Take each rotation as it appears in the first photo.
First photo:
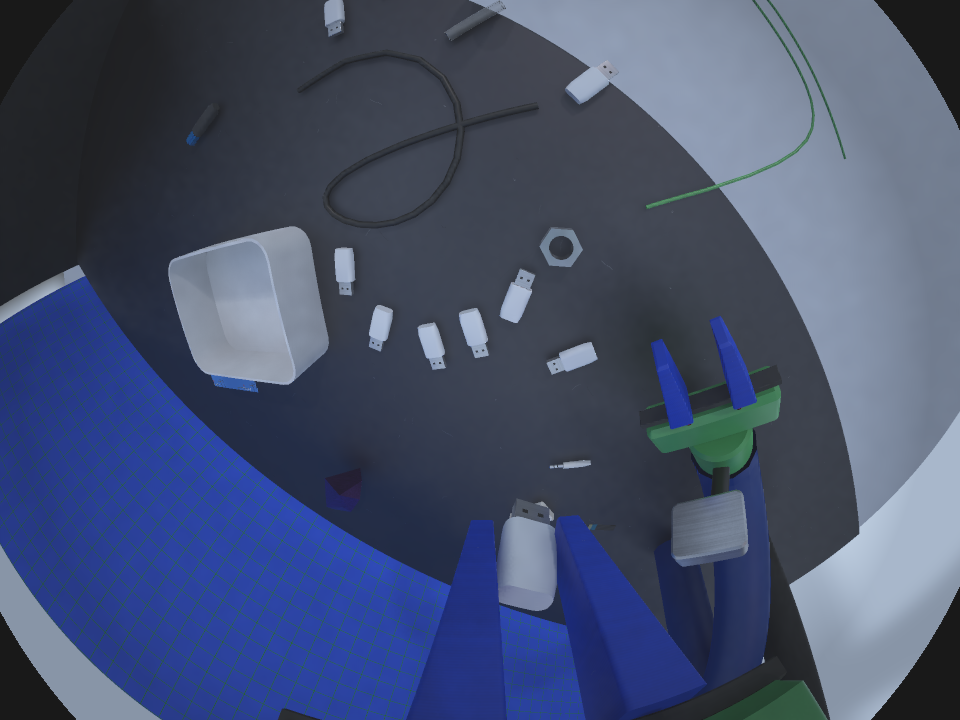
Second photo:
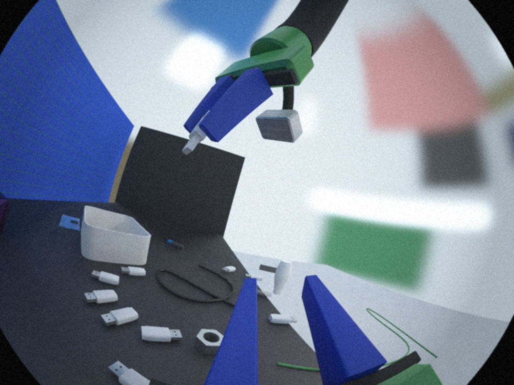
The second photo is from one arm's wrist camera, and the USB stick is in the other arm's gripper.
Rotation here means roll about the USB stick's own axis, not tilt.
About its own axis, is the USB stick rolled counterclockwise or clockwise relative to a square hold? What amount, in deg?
clockwise, 17°
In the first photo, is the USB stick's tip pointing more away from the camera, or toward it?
away
